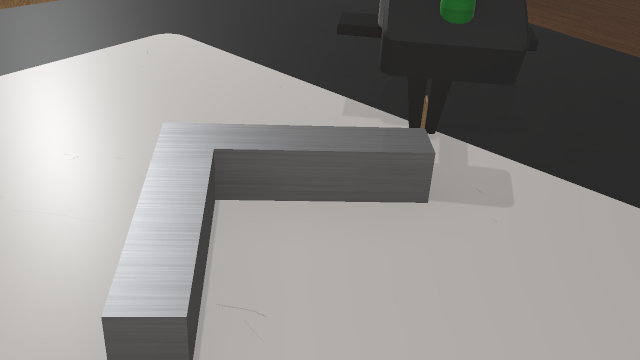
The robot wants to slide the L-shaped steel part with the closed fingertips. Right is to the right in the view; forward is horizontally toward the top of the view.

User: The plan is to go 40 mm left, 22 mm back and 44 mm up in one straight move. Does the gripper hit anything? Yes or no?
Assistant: No
